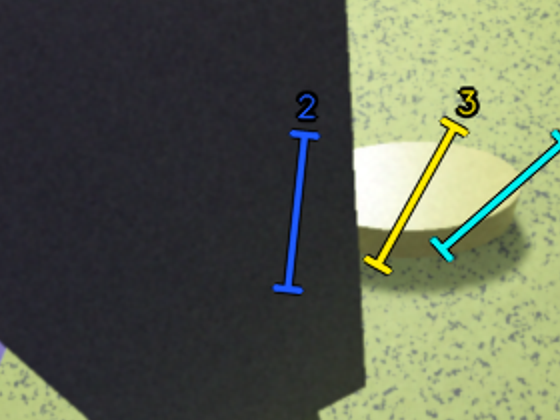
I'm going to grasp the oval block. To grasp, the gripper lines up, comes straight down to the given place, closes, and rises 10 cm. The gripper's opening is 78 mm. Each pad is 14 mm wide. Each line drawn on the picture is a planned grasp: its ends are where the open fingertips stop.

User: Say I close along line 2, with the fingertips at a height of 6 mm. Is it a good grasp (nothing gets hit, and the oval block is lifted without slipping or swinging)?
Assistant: No
